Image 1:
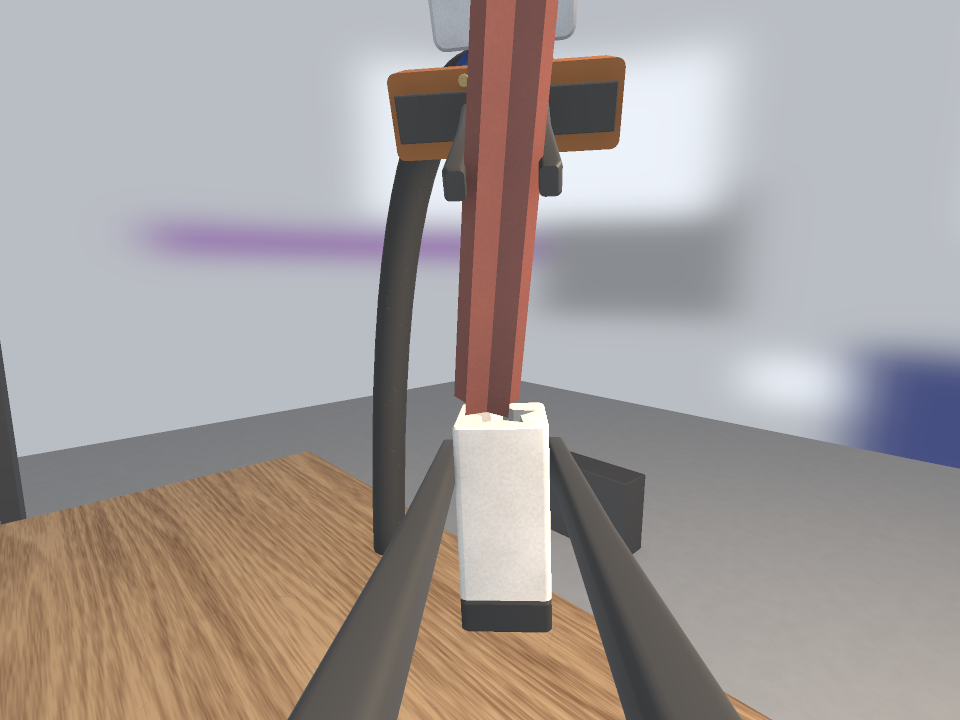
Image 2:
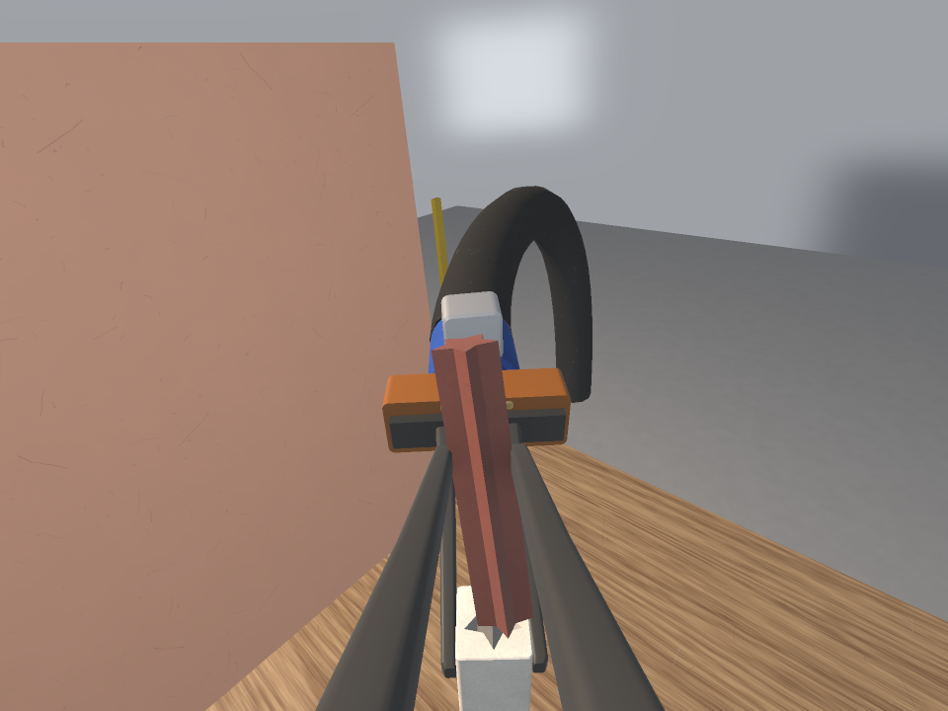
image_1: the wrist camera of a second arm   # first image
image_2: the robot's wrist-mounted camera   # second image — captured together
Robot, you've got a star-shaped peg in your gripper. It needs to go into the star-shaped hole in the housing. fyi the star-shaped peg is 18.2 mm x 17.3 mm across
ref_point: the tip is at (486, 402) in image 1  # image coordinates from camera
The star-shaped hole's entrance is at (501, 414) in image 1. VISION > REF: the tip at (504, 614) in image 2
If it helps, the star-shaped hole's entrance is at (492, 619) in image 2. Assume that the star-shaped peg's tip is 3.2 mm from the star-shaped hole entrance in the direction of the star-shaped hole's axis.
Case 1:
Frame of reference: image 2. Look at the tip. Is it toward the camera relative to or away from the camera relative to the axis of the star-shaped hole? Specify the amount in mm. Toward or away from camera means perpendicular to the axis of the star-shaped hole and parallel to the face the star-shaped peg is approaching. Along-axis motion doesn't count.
Toward, 0.2 mm

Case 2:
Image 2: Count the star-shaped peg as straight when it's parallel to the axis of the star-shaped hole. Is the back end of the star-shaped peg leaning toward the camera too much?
No

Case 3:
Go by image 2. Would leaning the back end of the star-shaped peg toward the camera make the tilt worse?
No

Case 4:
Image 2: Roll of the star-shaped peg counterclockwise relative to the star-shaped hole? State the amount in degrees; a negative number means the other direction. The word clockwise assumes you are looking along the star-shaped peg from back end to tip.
+4

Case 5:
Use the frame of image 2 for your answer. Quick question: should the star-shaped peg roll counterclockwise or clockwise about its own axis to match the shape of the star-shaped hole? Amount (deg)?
Clockwise, 4 deg

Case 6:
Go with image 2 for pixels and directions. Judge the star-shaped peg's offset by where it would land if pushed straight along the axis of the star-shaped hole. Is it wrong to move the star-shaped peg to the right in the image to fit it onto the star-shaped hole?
Yes

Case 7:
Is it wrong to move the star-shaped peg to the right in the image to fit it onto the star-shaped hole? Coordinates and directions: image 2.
Yes

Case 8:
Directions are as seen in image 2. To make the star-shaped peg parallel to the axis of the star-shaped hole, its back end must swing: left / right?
Right

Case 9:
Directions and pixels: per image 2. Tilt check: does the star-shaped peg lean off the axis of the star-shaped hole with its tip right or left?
Right
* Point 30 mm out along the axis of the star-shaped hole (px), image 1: (497, 304)
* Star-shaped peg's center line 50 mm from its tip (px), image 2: (484, 479)
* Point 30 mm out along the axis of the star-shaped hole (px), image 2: (491, 559)
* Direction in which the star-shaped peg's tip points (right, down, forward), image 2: [0.14, 0.95, 0.27]
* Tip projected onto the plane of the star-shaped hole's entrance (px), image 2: (504, 620)
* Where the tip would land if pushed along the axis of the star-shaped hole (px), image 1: (487, 414)
